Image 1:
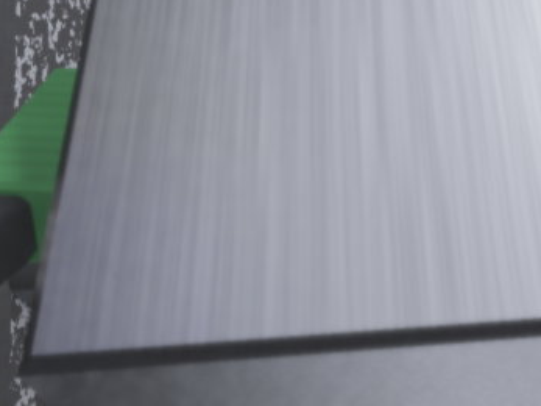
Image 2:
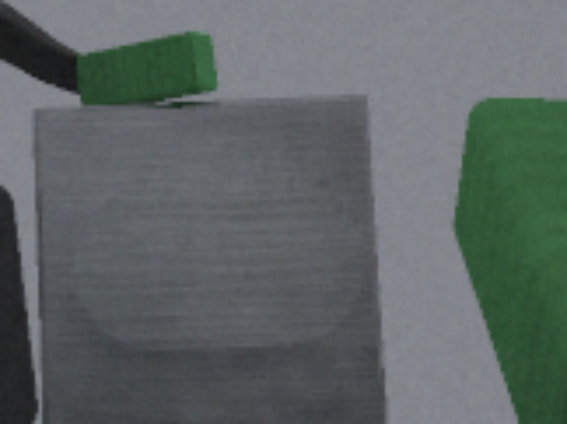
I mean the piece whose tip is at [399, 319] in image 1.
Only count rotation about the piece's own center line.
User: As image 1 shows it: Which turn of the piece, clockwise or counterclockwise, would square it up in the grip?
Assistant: Clockwise
